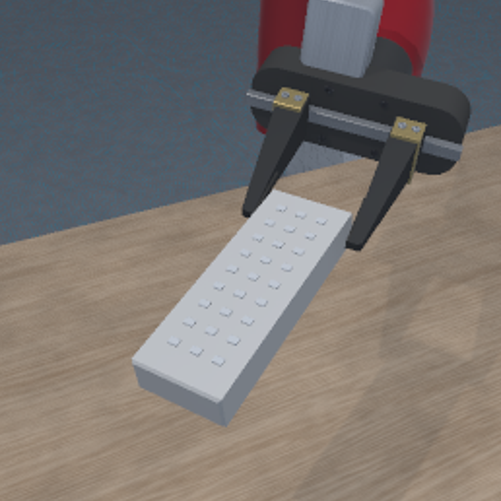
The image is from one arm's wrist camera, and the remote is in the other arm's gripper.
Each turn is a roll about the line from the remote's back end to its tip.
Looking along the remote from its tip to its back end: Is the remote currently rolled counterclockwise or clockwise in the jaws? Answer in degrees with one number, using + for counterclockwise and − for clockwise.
+9
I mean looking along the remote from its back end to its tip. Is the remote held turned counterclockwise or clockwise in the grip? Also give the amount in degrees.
9° clockwise
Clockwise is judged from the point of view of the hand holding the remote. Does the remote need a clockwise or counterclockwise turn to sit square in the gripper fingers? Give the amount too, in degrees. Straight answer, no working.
9° counterclockwise
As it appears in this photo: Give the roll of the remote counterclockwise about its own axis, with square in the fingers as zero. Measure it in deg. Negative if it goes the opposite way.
+9
